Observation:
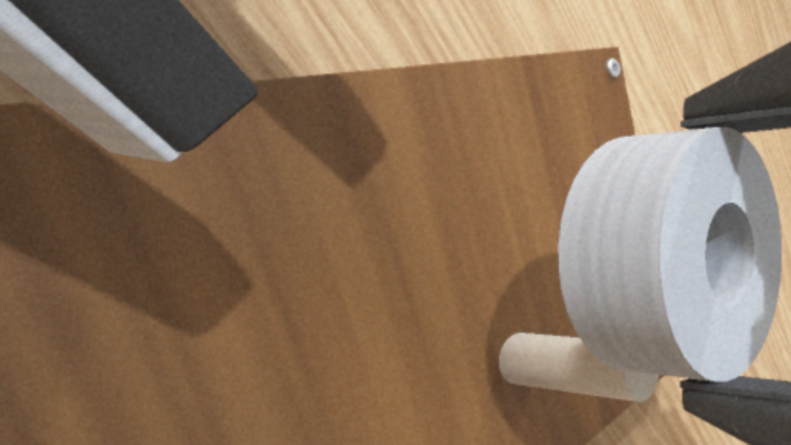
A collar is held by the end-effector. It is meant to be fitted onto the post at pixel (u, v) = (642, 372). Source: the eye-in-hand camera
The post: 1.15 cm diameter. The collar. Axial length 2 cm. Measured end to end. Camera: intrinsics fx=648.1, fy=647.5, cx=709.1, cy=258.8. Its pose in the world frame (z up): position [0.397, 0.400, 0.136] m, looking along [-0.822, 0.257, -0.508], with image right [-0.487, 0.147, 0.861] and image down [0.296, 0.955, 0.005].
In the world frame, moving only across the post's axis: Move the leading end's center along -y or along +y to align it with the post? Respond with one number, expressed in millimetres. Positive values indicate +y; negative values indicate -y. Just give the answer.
24

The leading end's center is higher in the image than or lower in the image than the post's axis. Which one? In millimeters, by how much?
Higher, 23 mm

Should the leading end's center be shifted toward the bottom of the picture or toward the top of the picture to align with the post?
Down

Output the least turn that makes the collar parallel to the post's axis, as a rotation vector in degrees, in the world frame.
[0, 0, 0]

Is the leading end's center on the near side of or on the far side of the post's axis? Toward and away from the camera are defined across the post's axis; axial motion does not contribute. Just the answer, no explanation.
Near side

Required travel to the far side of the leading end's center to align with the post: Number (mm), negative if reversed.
8

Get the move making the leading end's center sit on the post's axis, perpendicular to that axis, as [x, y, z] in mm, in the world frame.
[2.1, 24.1, 0.0]

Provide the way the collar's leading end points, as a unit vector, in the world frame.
[0.01, -0.01, -1.00]

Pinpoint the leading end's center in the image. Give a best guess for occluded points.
(638, 253)

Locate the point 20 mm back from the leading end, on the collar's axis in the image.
(731, 254)

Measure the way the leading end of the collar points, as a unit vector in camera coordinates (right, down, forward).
[-0.87, -0.01, 0.50]

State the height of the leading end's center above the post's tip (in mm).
3 mm

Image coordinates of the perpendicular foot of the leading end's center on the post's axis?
(653, 373)

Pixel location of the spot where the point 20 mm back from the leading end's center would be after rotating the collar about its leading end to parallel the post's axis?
(730, 253)

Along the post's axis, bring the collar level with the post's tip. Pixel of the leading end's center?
(627, 253)
